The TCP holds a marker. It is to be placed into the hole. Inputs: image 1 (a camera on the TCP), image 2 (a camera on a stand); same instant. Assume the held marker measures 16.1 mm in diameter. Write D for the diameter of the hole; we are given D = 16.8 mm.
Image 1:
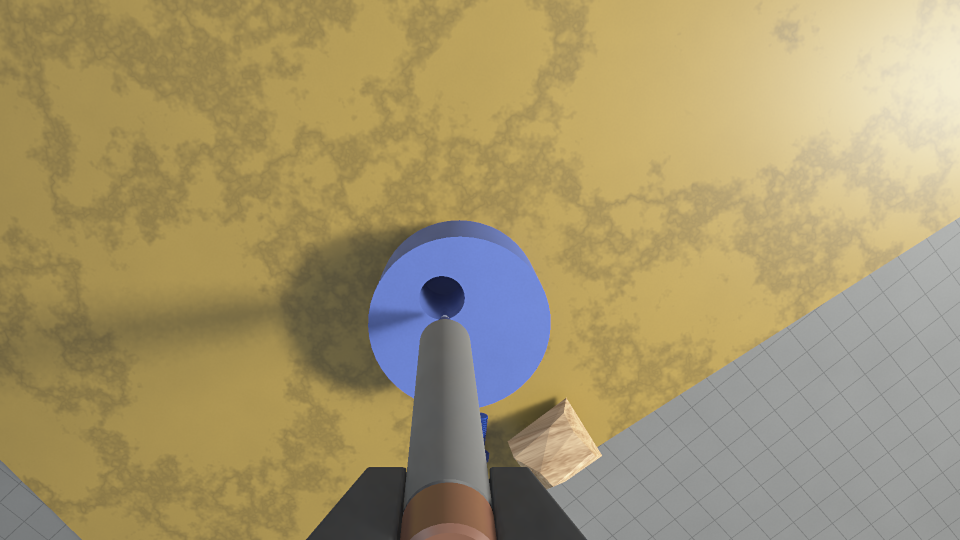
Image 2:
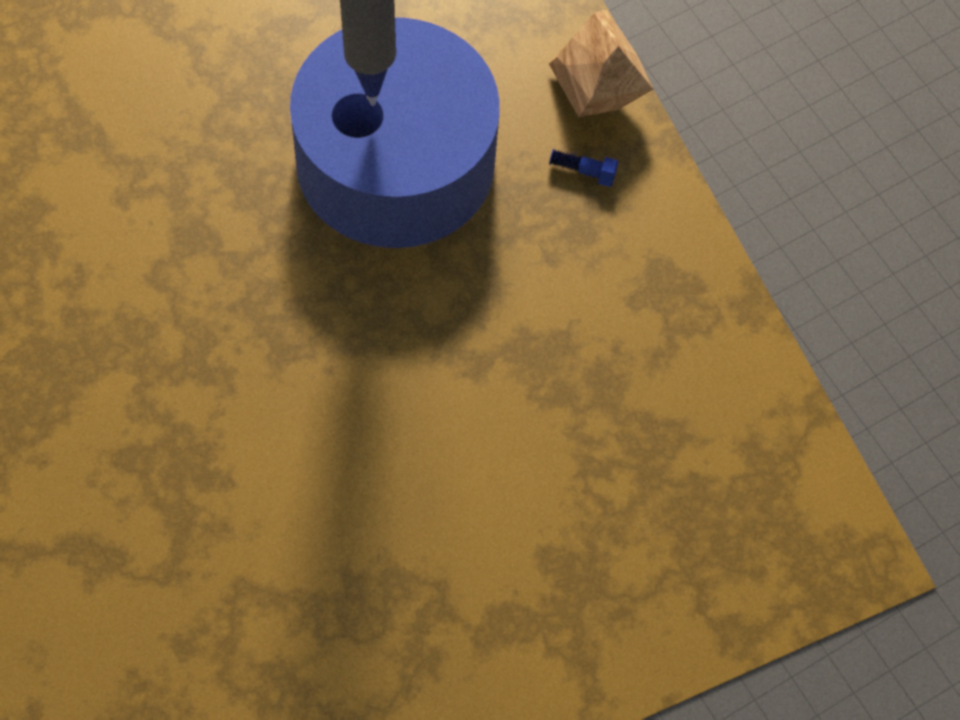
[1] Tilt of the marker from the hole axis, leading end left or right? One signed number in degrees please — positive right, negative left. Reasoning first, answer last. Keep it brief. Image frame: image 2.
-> Leading end at (373, 103)
50 mm back along its center line: (367, 9)
If it were straight, that would be at (370, 12)
The difference has a component of 2.6 px left
At about 3.39 px/mm, that's 2.6 / 3.39 = 0.8 mm
Its back end leans asin(0.8 / 50) = 1° that way, so its leading end points right
Answer: 1
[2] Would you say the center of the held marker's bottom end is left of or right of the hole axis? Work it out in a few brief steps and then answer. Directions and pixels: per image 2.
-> Leading end at (373, 103), hole at (357, 115)
Gap along the axis ≈ 7.3 mm
Pushed straight in, it lands at (373, 115)
Its miss has a component of 15.7 px right
Scale that way ≈ 3.1 px/mm
Offset = 15.7 / 3.1 = 5.1 mm
Answer: right
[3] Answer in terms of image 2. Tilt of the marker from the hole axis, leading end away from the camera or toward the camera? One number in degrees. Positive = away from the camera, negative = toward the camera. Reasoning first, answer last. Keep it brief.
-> If it were straight, the marker would be seen about 32° from end-on
It's seen about 34° from end-on
Its back end leans 34 - 32 = 2° away from the camera, so its leading end points toward the camera
Answer: -2
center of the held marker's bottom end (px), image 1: (444, 317)
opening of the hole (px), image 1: (442, 298)
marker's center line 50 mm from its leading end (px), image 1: (445, 369)
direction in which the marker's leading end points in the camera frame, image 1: [-0.06, -0.22, 0.97]
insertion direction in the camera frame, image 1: [-0.04, -0.24, 0.97]
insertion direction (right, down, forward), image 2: [-0.04, 0.41, 0.91]
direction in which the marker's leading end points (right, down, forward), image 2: [-0.02, 0.43, 0.90]
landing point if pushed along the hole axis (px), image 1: (444, 310)
